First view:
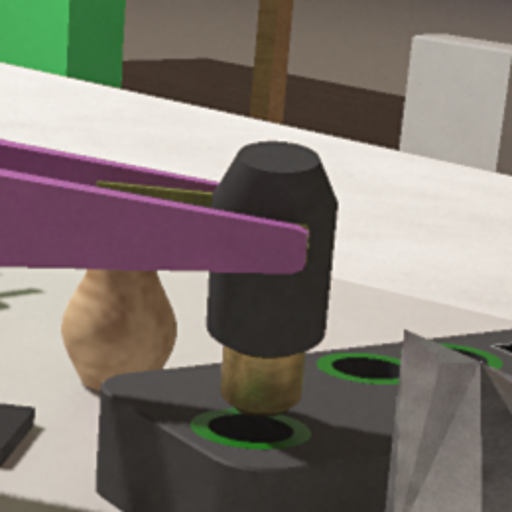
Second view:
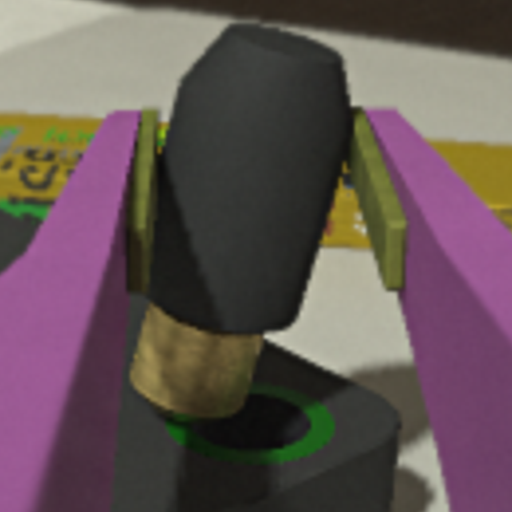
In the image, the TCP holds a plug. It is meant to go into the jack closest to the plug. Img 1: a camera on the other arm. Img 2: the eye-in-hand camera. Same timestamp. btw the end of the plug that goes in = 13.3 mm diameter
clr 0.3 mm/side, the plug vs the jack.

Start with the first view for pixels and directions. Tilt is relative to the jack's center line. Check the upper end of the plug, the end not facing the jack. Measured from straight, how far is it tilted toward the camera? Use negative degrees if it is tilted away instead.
12.5°
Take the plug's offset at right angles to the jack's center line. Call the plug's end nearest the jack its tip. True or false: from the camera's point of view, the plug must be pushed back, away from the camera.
False
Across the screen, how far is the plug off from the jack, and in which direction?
1.2 mm to the right
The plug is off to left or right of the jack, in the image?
Right
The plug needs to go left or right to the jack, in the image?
Left
